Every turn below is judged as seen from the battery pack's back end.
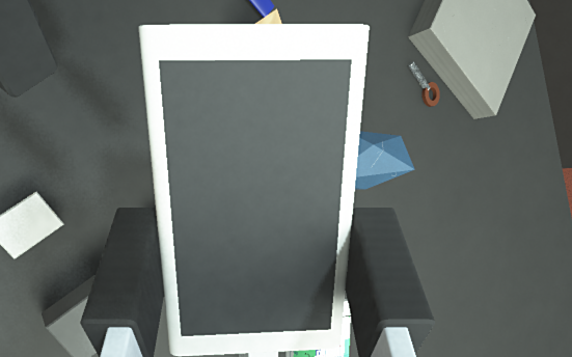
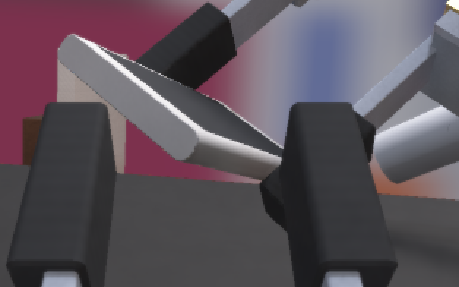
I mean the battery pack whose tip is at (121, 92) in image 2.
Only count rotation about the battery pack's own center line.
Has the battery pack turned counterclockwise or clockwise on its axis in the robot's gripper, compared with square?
clockwise
